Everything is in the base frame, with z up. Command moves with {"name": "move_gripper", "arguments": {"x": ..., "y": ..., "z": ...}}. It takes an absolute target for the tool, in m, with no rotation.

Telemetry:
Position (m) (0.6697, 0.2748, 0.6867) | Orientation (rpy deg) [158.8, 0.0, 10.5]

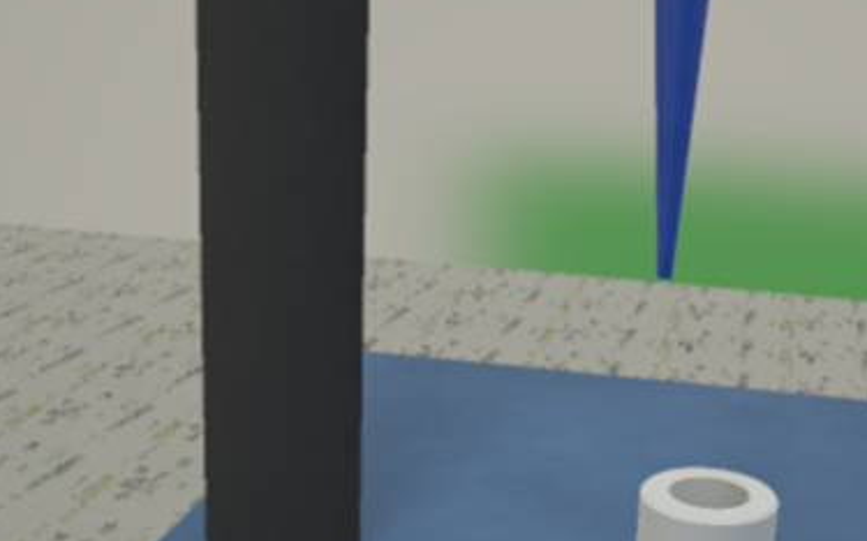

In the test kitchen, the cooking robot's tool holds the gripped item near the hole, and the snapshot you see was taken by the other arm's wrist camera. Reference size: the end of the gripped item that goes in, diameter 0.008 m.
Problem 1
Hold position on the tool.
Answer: {"name": "move_gripper", "arguments": {"x": 0.6697, "y": 0.2748, "z": 0.6867}}
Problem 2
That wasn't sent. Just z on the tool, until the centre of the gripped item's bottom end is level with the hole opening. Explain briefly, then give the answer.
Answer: Now at (0.6697, 0.2748, 0.6867)
Move by (0.0000, 0.0000, -0.0220)
x: 0.6697 + 0.0000 = 0.6697
y: 0.2748 + 0.0000 = 0.2748
z: 0.6867 - 0.0220 = 0.6647
So: {"name": "move_gripper", "arguments": {"x": 0.6697, "y": 0.2748, "z": 0.6647}}
